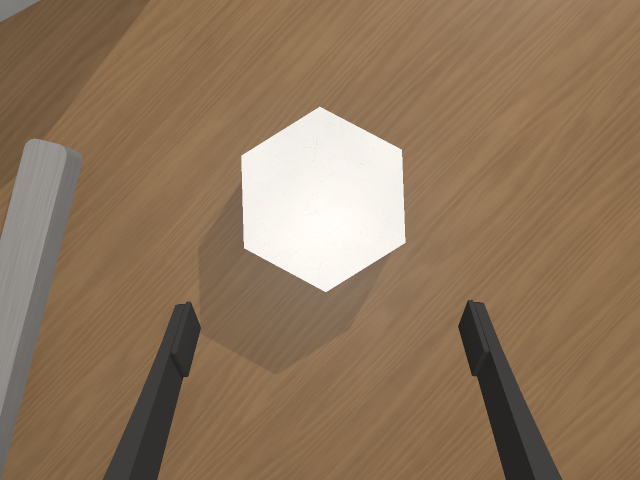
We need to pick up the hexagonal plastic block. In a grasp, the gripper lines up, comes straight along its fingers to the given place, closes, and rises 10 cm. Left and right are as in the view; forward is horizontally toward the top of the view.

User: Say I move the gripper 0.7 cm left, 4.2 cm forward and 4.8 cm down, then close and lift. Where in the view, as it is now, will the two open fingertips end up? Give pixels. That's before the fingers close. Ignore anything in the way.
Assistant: [214, 213] and [414, 211]

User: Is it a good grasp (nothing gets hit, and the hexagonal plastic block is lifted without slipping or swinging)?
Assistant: Yes

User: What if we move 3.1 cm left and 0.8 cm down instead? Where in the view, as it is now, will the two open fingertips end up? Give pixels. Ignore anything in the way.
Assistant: [124, 310] and [374, 309]

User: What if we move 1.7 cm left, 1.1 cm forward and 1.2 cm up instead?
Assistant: [135, 288] and [422, 286]

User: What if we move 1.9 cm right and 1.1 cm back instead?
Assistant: [247, 343] and [514, 342]
